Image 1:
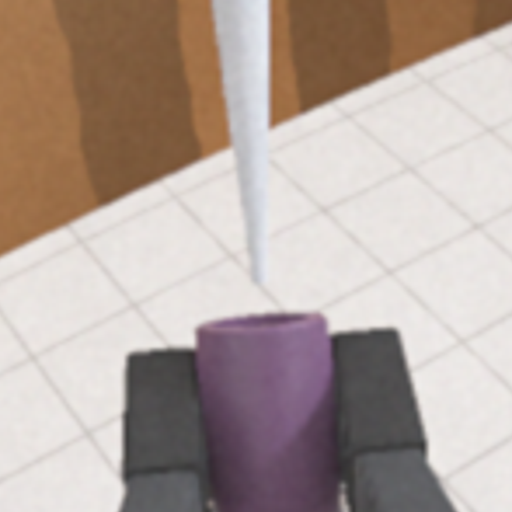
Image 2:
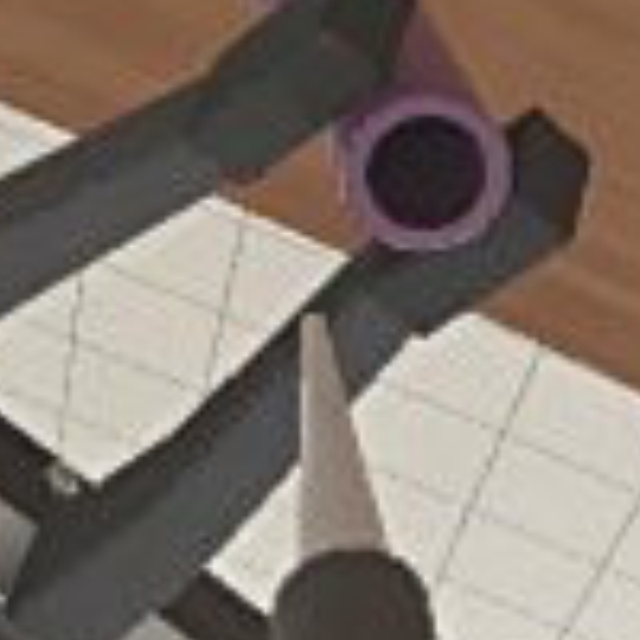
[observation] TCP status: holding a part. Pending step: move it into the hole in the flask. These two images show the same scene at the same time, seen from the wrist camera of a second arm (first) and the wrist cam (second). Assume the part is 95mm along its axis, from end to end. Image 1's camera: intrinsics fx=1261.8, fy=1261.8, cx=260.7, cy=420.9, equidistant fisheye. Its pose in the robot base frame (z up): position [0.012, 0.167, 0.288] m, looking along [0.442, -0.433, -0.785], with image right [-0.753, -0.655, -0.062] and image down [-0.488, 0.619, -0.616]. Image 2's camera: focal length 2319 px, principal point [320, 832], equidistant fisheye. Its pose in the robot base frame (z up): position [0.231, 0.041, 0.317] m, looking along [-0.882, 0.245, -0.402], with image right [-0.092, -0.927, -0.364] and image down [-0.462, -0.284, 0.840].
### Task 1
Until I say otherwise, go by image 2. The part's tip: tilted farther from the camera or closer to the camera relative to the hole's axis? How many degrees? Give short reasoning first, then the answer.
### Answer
Tip at [313, 321]
30 mm back along its center line: [335, 492]
If it were straight, that would be at [351, 463]
The difference has a component of 21.7 px farther from the camera
At about 11.55 px/mm, that's 21.7 / 11.55 = 1.9 mm
Its rear end leans asin(1.9 / 30) = 4° that way, so its tip points closer to the camera
So: Closer, 4 degrees

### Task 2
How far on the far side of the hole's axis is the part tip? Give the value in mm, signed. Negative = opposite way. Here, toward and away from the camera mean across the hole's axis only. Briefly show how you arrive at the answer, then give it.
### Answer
Image 2: tip at [313, 321], hole at [426, 173]
Image 1: tip at [259, 281], hole at [260, 320]
Let g be the gap along the axis, d the offset away from image 2's camera, and s the offset to the right in image 2
s ≈ -14.0 mm
In image 2 it looks 7.7 mm out along the axis: 0.34 g + 0.94 d + 0.09 s = 7.7
In image 1 it looks 3.8 mm out along the axis: 0.99 g - 0.06 d + 0.11 s = 3.8
Solving: g = 5.8 mm, d = 7.4 mm
So: 7.4

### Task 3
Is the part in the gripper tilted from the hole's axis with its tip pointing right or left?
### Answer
Right
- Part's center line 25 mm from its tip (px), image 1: [242, 30]
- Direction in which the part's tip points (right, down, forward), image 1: [0.07, 0.96, 0.29]
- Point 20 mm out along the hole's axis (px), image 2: [461, 248]
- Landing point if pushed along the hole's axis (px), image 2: [306, 297]
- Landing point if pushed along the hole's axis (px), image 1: [265, 339]
